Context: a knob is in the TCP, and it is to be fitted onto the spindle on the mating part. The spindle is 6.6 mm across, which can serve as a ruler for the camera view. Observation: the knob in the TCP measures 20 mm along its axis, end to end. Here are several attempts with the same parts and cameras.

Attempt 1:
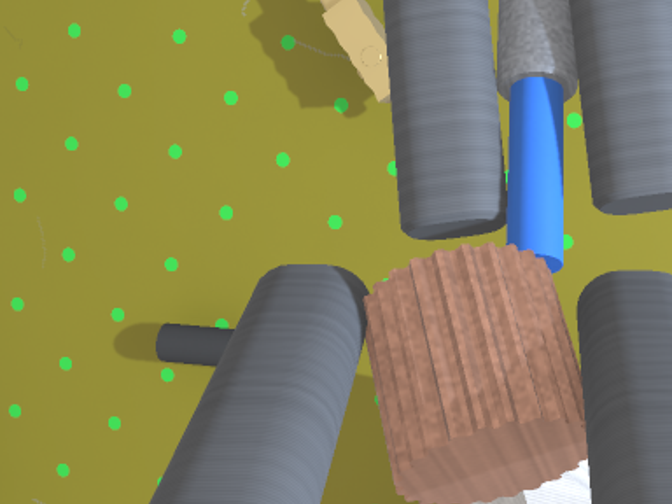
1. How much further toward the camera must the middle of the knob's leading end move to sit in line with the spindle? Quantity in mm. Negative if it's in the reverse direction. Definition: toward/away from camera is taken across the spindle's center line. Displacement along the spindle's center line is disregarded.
-3
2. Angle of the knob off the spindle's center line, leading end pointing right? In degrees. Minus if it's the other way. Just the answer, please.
-14.7

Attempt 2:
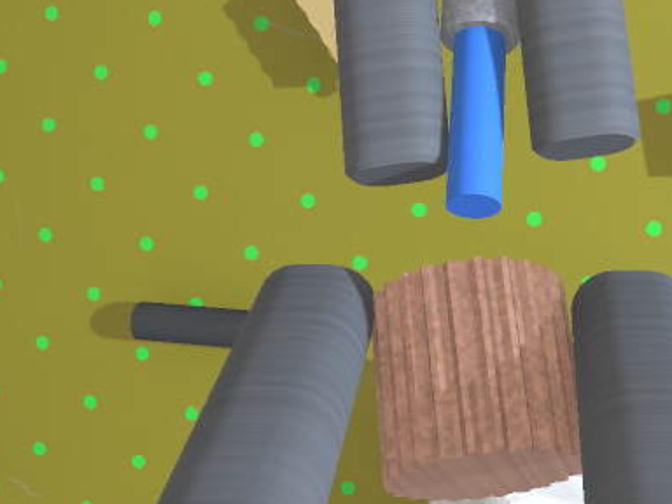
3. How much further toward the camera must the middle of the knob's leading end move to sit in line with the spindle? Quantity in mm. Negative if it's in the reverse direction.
-3
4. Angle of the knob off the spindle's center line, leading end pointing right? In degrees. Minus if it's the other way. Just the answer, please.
-8.3

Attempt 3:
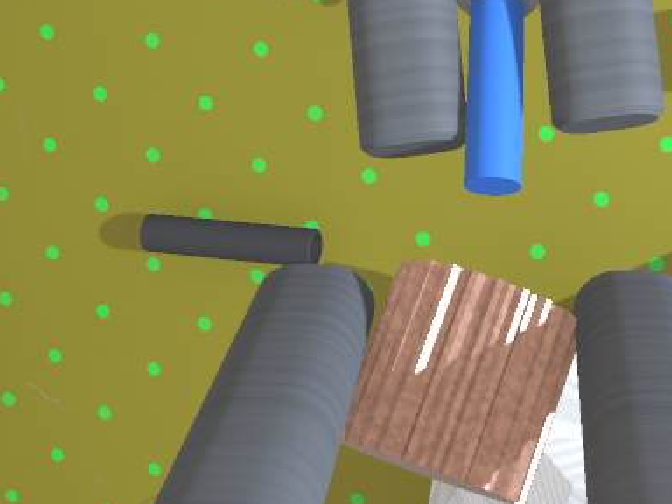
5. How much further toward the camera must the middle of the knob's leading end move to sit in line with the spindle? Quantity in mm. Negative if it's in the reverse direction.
-2
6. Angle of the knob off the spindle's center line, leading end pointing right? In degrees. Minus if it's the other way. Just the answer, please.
17.7

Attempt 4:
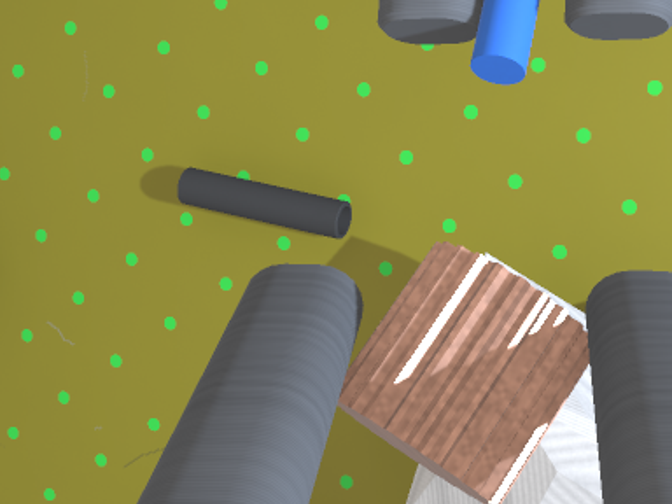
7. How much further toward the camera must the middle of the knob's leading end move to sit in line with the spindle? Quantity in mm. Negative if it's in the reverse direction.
2
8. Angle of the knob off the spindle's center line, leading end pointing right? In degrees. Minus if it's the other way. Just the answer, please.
22.4

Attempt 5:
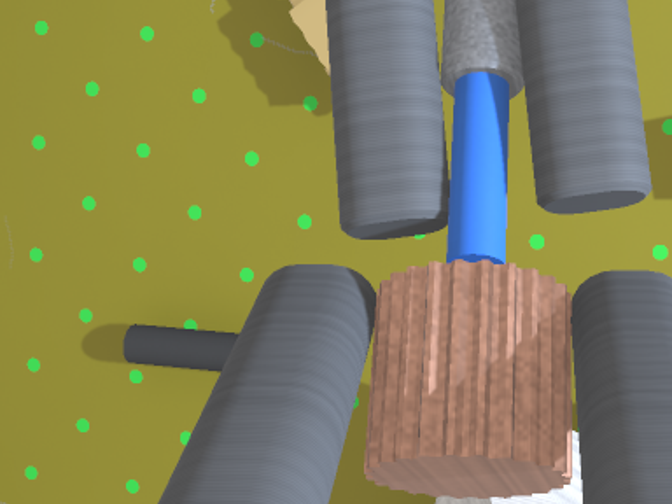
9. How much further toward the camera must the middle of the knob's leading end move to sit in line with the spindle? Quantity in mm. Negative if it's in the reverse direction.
0
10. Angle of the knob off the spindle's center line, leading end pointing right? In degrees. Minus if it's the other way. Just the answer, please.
0.0

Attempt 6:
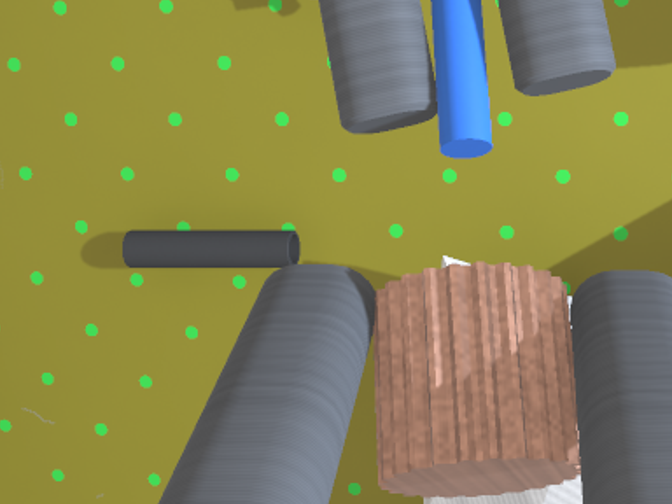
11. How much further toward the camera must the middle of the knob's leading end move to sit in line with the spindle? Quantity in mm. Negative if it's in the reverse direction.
-12
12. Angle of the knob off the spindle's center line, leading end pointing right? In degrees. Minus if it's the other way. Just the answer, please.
0.0

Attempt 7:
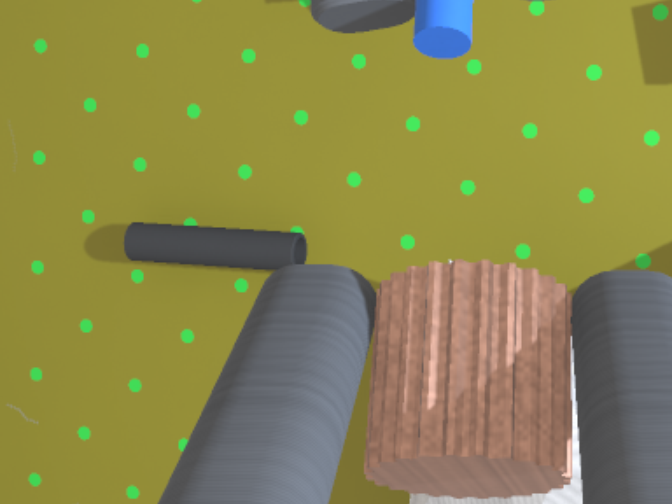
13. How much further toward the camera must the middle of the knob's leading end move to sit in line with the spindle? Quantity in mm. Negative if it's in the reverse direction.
8
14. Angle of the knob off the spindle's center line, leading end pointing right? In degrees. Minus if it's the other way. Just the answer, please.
0.0

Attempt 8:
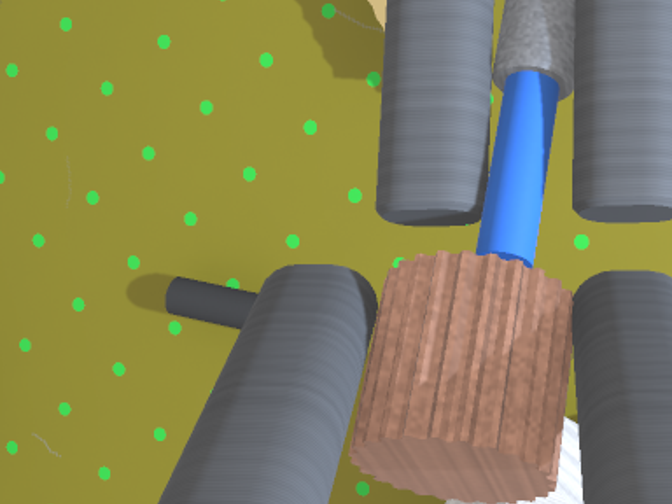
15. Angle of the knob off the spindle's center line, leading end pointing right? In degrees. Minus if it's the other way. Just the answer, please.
-0.5
